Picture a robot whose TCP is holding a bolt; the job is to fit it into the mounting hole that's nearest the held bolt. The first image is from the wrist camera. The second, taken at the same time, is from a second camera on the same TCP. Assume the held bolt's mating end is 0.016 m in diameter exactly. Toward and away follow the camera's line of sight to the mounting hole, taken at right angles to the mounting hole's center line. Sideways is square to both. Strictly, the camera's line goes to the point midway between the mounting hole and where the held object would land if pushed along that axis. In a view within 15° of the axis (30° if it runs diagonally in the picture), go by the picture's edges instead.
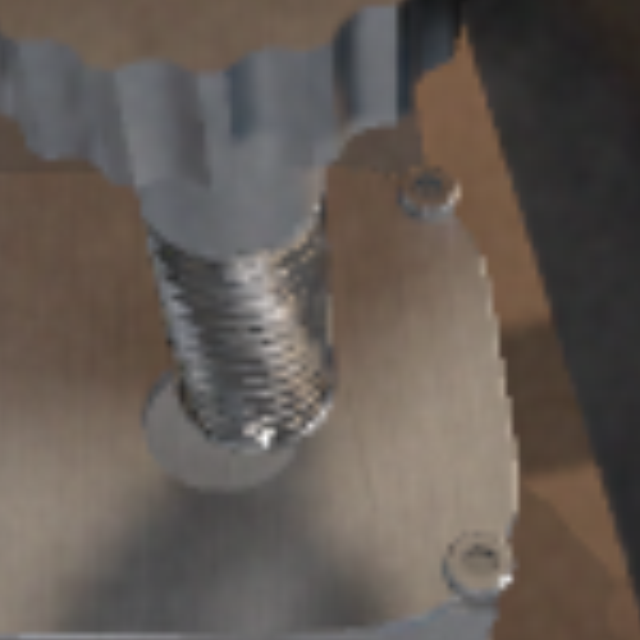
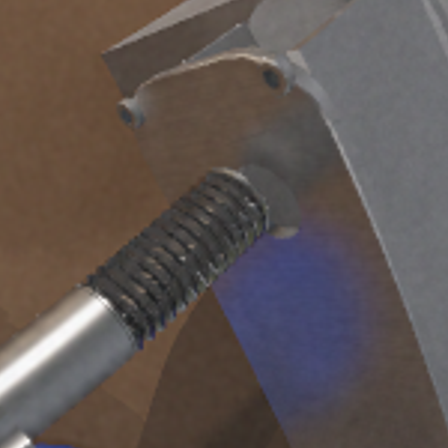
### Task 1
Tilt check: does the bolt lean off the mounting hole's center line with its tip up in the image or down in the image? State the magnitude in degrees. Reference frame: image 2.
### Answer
Up, 2 degrees
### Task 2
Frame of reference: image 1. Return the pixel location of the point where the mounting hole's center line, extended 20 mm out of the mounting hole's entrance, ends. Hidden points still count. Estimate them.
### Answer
[220, 323]
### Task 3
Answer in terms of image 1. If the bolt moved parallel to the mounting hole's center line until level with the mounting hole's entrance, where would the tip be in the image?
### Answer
[256, 407]
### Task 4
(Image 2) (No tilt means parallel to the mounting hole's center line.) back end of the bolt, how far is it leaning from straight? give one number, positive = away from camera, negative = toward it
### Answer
+4°
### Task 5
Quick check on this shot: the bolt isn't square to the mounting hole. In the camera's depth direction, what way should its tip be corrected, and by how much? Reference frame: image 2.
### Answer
Away from the camera, 4°
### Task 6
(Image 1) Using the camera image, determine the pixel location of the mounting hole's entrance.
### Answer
[222, 419]
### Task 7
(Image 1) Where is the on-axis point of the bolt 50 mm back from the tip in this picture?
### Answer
[215, 60]
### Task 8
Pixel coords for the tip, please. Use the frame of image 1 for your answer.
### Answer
[256, 388]
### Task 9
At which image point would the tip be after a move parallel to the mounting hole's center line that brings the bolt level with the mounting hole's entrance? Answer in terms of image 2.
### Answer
[254, 186]
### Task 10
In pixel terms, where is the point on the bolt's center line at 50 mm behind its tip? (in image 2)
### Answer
[32, 380]
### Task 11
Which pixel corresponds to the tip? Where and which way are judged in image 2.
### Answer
[239, 199]
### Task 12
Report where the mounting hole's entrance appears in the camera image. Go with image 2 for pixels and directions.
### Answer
[266, 202]
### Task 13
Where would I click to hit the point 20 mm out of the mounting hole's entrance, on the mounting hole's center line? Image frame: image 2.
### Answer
[194, 265]
